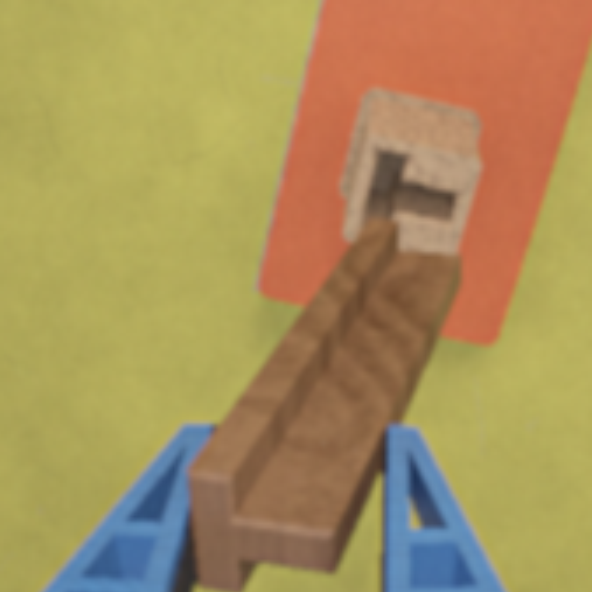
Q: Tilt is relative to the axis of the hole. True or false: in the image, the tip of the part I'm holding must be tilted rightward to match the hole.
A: False

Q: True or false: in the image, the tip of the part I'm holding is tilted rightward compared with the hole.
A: True

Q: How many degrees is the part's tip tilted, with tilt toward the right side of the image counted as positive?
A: 12.2°

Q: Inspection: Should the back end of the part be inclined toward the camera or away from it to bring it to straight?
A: The back end should be inclined 4.3° away from the camera.

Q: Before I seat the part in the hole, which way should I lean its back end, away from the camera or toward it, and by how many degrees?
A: Away from the camera, by 4.3 degrees.

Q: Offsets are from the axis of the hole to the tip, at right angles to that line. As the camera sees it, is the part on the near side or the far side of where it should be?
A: the far side

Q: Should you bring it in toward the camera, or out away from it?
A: In toward the camera

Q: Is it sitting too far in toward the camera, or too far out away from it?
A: Too far out away from it

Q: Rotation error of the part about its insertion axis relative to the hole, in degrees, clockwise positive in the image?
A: -14.0

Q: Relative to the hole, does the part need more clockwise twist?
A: Yes.
